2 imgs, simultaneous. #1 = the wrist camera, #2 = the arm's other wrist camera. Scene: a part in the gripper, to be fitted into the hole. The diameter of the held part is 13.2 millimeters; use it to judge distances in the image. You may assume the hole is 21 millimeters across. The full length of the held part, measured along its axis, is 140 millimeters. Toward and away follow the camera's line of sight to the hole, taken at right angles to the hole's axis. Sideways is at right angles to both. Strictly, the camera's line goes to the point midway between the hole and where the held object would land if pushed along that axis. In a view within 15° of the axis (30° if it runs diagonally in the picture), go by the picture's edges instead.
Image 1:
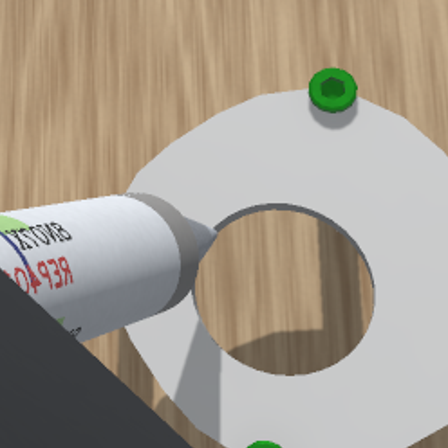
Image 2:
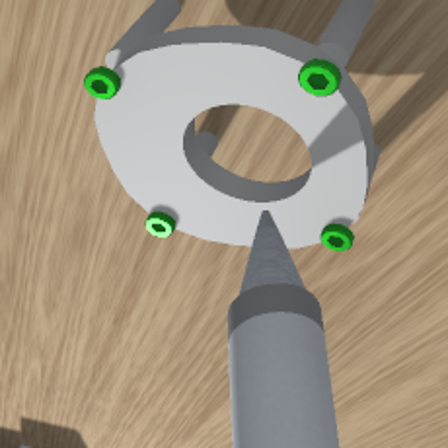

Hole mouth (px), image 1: (280, 287)
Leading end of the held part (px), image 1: (212, 234)
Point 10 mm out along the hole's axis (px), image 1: (277, 278)
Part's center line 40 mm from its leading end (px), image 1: (68, 271)
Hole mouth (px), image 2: (246, 156)
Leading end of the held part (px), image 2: (265, 213)
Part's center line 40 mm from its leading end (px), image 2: (283, 414)
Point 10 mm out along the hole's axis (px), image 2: (225, 196)
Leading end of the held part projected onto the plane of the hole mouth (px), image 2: (272, 197)
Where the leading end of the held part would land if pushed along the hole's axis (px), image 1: (214, 238)
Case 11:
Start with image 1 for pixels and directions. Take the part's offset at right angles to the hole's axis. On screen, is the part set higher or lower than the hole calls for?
higher
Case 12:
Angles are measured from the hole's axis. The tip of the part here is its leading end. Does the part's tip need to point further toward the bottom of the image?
Yes
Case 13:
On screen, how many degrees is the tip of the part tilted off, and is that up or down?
12°, up
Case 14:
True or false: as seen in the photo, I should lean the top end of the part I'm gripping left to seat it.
False
